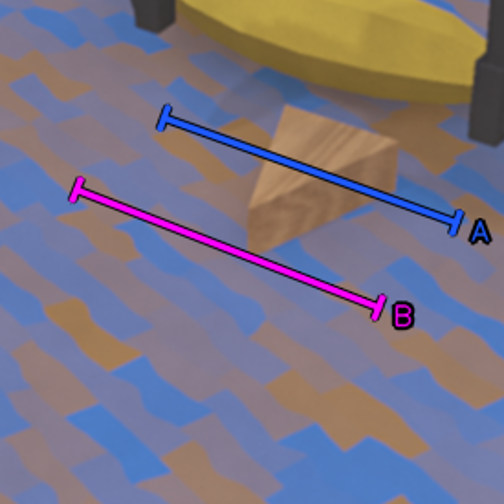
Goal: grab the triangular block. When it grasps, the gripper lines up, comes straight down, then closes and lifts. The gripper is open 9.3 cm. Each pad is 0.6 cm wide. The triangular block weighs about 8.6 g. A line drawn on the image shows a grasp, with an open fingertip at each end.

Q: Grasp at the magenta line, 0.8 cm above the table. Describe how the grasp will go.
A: The fingers miss it, and close on air.
